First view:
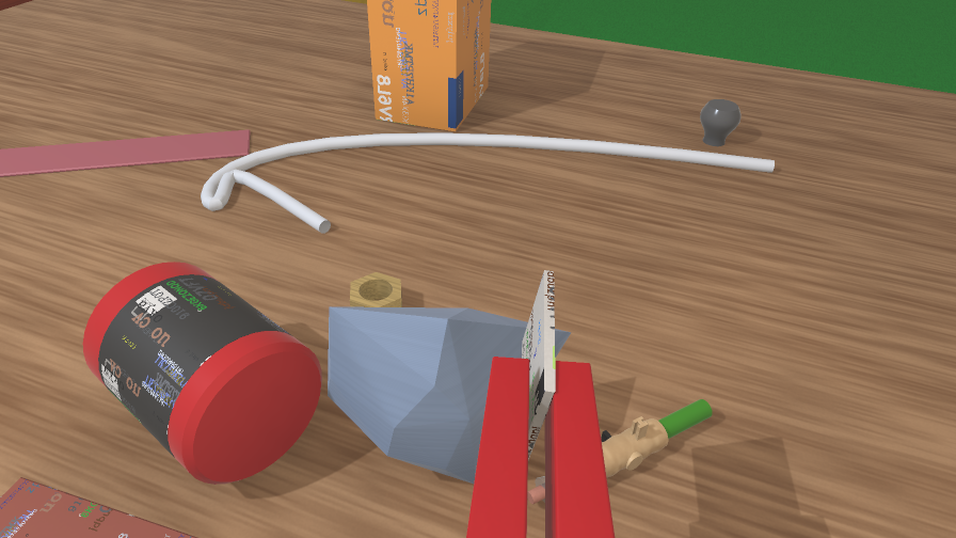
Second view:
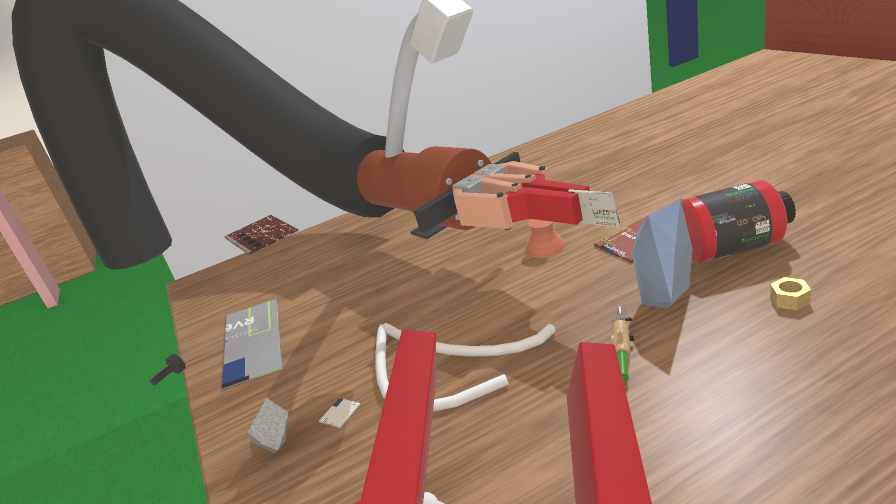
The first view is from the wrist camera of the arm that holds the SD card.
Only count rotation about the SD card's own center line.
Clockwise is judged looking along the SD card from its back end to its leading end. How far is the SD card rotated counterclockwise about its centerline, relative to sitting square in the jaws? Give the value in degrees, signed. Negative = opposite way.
-8
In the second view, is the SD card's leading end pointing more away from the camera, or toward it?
toward
